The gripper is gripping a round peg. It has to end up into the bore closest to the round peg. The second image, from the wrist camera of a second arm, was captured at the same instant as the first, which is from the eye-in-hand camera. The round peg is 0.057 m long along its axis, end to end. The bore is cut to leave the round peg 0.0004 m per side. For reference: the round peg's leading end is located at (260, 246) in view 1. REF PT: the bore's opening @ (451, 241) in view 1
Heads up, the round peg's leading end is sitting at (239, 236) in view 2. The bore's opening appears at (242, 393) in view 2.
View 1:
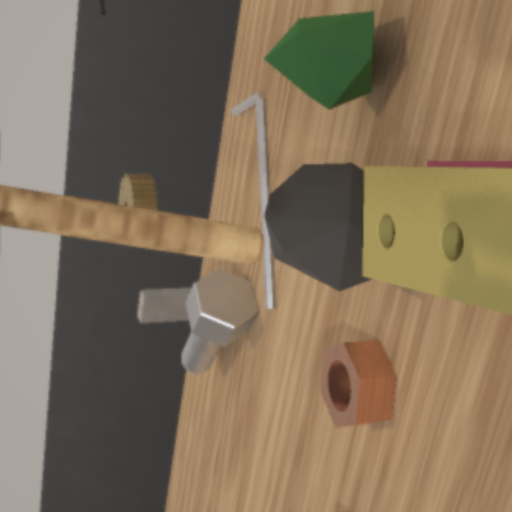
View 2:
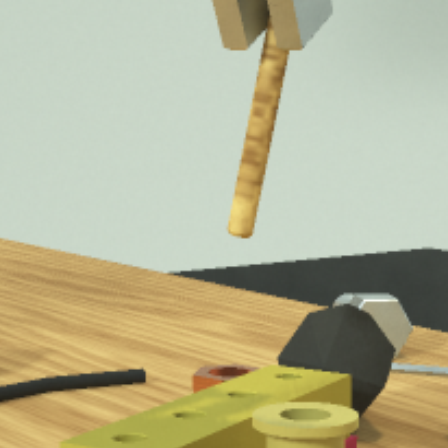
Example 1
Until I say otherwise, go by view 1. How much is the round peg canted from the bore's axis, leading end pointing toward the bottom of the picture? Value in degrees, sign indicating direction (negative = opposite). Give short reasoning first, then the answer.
Leading end at (260, 246)
30 mm back along its center line: (64, 215)
If it were straight, that would be at (64, 251)
The difference has a component of 36.5 px toward the top of the picture
At about 6.97 px/mm, that's 36.5 / 6.97 = 5.2 mm
Its rear end leans asin(5.2 / 30) = 10° that way, so its leading end points toward the bottom of the picture
=> 10
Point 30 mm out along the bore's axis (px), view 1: (291, 245)
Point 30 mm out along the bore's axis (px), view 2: (242, 262)
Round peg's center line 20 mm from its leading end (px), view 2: (257, 145)
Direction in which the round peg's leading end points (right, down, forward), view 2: [-0.21, 0.95, 0.24]
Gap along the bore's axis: 35.8 mm
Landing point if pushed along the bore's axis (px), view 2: (239, 394)
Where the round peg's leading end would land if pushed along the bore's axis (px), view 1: (455, 242)
